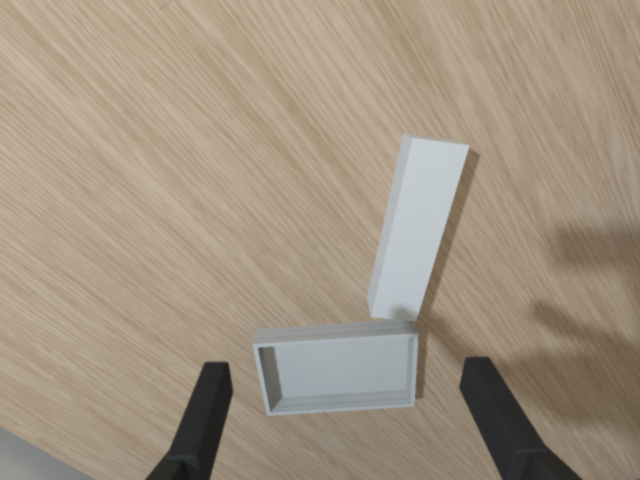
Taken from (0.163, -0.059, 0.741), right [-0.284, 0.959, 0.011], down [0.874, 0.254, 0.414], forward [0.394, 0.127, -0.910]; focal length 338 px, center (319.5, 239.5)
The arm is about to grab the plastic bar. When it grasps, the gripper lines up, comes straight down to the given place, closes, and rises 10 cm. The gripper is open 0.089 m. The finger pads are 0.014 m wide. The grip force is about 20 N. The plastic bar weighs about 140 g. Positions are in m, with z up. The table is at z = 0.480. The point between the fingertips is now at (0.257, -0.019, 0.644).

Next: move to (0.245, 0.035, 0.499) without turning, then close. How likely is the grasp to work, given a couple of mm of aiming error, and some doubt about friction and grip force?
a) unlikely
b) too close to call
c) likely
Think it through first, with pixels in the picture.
Open fingertips: (345, 235) and (458, 233)
Their height above the table: 0.019 m
Way in: clear.
The fingers overlap it by 0.008 m from their tips.
Width at the pads: 0.040 m
Once gripped, the pads press on it about 5° from head-on.
Weight: about 140 g
Center of mass: (410, 233), 0.002 m horizontally from the middle of where it's gripped
The pads can hold that.
Answer: c
